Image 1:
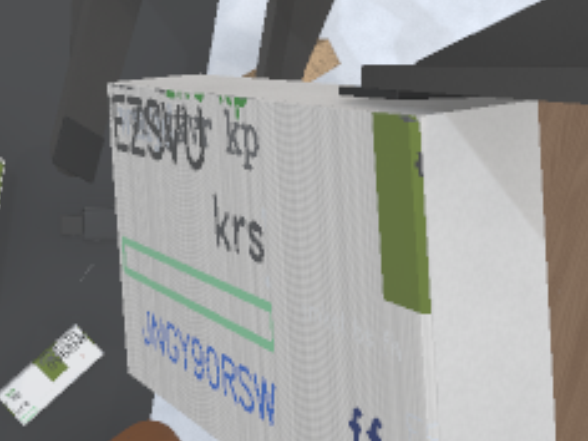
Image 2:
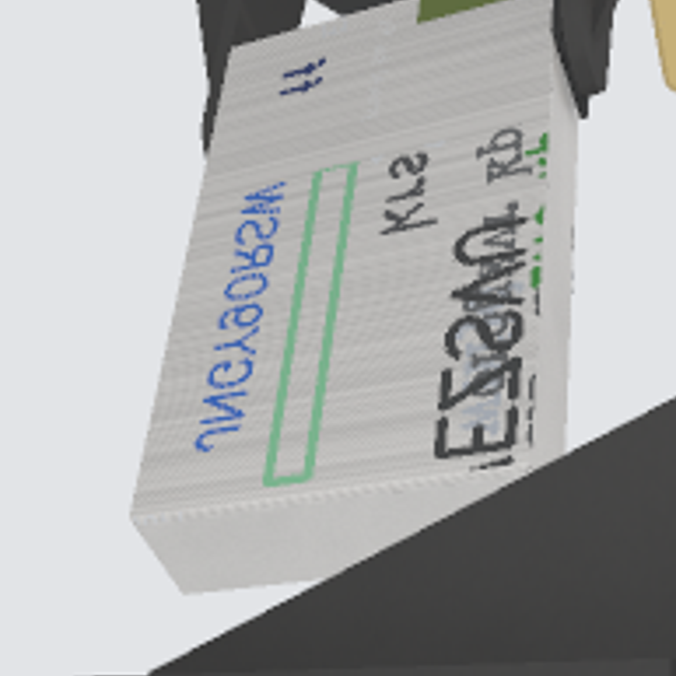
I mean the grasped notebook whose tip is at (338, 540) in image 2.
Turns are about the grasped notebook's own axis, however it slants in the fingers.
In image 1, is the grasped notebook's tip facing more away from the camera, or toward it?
Away

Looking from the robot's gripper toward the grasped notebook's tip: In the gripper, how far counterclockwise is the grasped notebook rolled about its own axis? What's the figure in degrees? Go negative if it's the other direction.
+4
